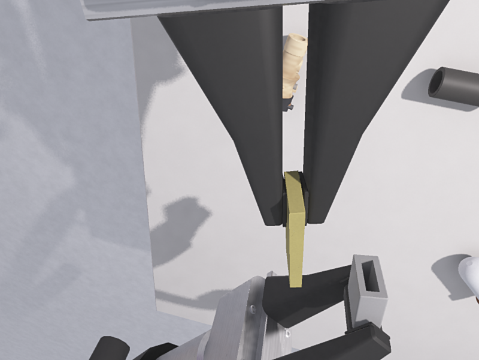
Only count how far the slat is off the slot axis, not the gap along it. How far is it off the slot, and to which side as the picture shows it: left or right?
33.0 mm to the left
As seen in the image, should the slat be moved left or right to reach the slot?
Right
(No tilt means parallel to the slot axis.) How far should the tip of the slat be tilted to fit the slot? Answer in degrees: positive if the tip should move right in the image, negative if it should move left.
+2°
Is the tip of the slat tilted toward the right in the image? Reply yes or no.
no
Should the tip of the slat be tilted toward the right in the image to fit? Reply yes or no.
yes
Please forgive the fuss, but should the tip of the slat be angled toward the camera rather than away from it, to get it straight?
Yes
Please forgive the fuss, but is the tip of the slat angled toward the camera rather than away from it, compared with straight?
No
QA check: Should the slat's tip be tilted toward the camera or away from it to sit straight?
The tip should be tilted 16° toward the camera.
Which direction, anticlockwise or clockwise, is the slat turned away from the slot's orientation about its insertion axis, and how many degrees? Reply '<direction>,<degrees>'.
anticlockwise,9
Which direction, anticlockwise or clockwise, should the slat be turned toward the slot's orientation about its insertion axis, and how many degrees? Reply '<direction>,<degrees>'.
clockwise,9
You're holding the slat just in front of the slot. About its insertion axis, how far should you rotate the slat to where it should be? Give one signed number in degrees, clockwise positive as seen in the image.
+9°
